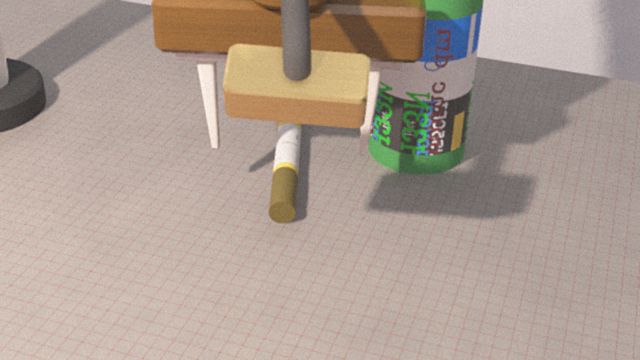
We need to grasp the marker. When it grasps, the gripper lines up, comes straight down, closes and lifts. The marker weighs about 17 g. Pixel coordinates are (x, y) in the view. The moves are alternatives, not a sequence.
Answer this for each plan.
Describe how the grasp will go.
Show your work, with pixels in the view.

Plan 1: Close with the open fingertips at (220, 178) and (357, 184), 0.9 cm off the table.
Way in: clear.
The fingers overlap it by 0.7 cm from their tips.
Width at the pads: 1.5 cm
Once gripped, the pads press on it about 5° from head-on.
Weight: about 17 g
Center of mass: (287, 153), 3.6 cm horizontally from the middle of where it's gripped
The pads can hold that.
Answer: It's held firmly, and lifts cleanly.

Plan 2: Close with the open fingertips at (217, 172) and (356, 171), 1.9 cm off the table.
Way in: clear.
Between the pads: nothing. They close 0.3 cm short of it.
Answer: The fingers miss it, and close on air.

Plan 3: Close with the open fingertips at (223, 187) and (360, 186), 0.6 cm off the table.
Way in: clear.
The fingers overlap it by 1.0 cm from their tips.
Width at the pads: 1.5 cm
Once gripped, the pads press on it head-on.
Weight: about 17 g
Center of mass: (287, 153), 3.8 cm horizontally from the middle of where it's gripped
The pads can hold that.
Answer: It's held firmly, and lifts cleanly.

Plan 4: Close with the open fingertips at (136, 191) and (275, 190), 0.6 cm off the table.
Way in: a finger hits the marker at (280, 178).
Answer: A finger hits the marker on the way in.
